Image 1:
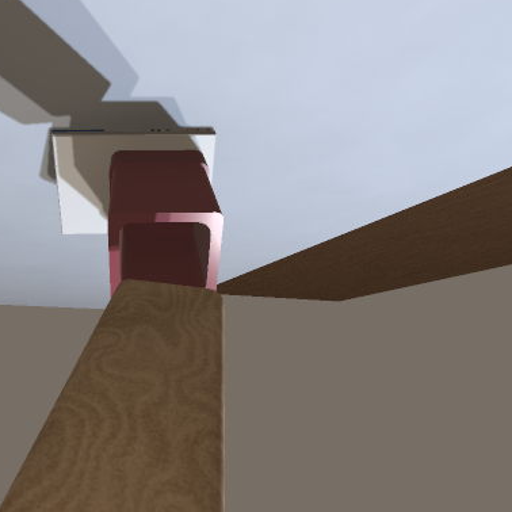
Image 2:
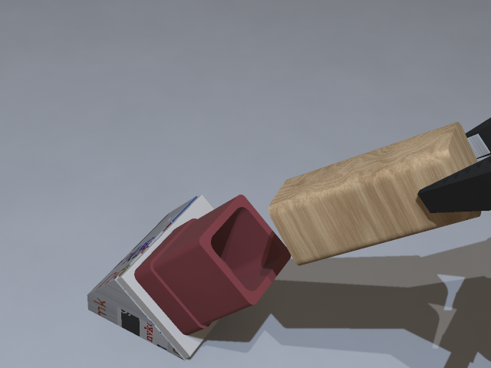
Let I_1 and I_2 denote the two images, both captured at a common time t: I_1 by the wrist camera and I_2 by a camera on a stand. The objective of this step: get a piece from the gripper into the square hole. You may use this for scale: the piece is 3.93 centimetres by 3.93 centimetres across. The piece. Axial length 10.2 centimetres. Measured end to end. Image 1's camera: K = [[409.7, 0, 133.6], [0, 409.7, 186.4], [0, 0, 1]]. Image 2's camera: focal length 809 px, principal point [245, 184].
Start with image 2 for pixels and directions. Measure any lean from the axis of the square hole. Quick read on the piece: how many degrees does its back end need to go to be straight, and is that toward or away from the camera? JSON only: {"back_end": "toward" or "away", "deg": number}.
{"back_end": "toward", "deg": 15.3}
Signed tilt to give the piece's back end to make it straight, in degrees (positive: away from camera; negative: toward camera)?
-15.3°
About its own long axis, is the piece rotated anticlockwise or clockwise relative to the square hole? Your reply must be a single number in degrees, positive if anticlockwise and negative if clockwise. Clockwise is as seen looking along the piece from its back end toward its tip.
-0.7
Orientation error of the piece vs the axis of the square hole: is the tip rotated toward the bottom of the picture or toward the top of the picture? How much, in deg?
8.4° up
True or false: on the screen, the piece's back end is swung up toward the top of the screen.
False
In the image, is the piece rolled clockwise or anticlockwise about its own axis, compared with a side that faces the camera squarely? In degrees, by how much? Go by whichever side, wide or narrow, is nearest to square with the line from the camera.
22.6° anticlockwise
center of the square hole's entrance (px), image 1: [164, 260]
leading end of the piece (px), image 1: [166, 332]
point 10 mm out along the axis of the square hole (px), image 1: [165, 274]
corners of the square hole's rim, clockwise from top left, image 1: [118, 222], [212, 222], [205, 294], [120, 295]
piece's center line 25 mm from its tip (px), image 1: [156, 377]
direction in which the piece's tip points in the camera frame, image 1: [0.21, -0.23, 0.95]
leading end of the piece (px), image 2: [293, 221]
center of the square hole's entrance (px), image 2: [247, 248]
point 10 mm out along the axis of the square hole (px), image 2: [257, 243]
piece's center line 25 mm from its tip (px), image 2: [332, 209]
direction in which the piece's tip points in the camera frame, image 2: [-0.82, 0.28, 0.50]
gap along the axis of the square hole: 42.5 mm
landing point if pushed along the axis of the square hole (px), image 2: [247, 245]
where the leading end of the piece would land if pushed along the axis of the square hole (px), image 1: [160, 262]
